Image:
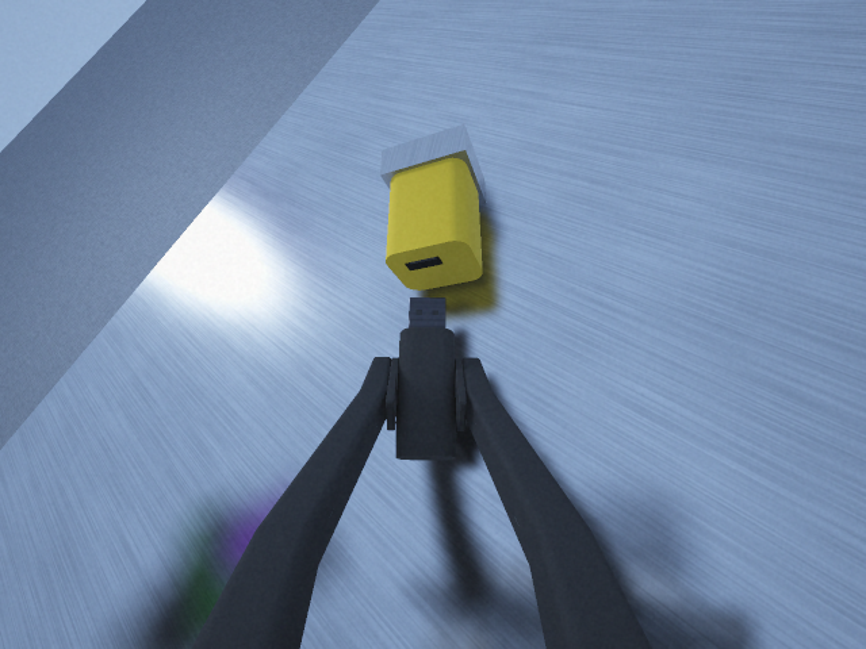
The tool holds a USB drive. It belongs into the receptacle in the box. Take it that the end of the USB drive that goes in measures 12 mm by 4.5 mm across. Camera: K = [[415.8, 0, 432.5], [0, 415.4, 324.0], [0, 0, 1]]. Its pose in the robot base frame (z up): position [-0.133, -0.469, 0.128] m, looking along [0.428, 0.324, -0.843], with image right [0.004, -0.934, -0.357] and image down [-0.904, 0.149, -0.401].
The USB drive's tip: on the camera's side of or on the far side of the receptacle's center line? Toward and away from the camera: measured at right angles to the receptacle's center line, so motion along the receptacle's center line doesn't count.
far side

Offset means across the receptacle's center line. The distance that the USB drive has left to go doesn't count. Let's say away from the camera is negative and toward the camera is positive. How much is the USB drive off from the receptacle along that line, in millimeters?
-3.3 mm

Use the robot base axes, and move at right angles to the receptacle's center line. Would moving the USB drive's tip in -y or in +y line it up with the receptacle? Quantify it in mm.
0.0 mm

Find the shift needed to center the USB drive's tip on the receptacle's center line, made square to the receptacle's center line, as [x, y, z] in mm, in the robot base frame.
[0.0, 0.0, 3.6]

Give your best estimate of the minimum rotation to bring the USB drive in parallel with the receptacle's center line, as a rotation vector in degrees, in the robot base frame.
[0, 0, 0]

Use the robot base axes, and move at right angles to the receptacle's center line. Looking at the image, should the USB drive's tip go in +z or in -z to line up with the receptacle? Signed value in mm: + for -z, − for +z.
-3.6

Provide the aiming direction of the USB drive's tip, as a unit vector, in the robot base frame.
[1.00, 0.00, 0.00]

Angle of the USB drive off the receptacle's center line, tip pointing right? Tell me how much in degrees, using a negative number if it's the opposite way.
0.0

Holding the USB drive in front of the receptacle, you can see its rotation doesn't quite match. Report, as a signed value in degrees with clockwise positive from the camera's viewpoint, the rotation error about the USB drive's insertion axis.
+21.9 degrees

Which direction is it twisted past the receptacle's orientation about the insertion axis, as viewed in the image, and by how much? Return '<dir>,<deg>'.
clockwise,21.9
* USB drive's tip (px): [427, 300]
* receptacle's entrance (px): [423, 263]
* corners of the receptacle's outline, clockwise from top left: [404, 263], [438, 256], [443, 264], [410, 271]
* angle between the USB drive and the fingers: 35.3°
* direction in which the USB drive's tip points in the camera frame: [0.00, -0.90, 0.43]
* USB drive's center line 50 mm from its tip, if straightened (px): [425, 455]
